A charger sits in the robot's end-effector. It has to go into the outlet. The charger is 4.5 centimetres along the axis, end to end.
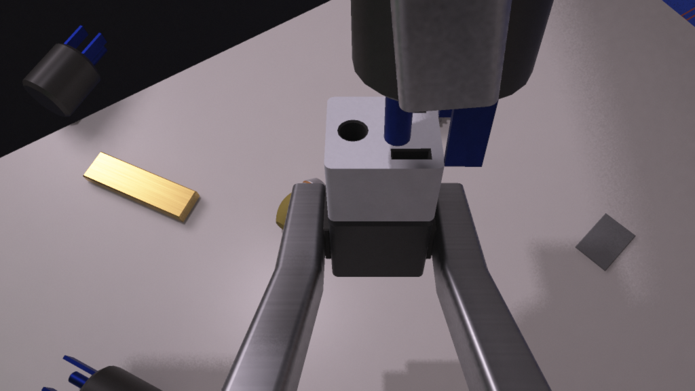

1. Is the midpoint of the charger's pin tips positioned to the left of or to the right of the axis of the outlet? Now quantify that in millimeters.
Right, 8.9 mm
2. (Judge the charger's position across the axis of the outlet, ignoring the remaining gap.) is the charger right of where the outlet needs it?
yes
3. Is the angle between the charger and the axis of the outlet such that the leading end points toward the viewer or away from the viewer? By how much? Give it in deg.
Toward, 2°
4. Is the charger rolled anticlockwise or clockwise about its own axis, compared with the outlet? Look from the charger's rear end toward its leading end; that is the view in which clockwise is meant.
Clockwise
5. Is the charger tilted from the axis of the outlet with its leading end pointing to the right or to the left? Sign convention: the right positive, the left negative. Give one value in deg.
1
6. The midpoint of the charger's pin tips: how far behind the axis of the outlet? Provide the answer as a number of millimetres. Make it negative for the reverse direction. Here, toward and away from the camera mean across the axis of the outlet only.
-6.1
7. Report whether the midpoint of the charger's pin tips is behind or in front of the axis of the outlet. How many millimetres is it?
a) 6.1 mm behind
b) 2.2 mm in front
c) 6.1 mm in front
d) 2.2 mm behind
c
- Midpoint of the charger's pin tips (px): [429, 139]
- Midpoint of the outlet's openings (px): [382, 130]
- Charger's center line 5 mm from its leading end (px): [432, 118]
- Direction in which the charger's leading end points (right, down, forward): [0.03, 0.65, 0.76]
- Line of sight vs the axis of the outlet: 46°
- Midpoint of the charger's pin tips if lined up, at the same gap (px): [383, 112]
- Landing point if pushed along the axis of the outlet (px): [427, 157]
